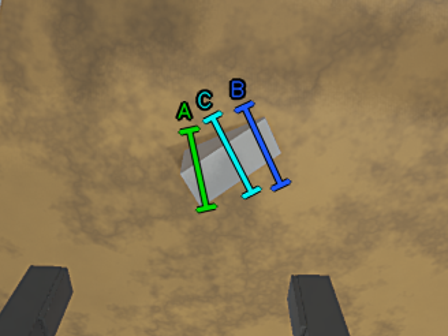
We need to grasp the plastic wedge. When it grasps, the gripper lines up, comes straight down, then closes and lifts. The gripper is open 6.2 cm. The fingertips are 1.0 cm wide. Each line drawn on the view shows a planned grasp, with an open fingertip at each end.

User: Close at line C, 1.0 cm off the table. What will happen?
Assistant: It's held firmly, and lifts cleanly.
